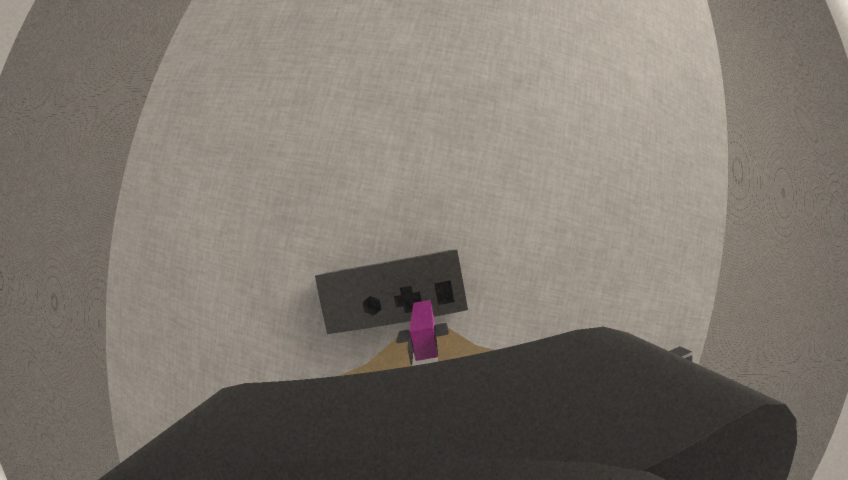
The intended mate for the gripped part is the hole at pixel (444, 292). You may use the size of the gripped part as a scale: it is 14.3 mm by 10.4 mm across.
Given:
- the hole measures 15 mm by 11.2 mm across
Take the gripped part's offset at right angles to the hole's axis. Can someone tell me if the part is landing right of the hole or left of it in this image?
It's landing left of it.

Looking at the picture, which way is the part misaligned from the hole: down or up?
Down
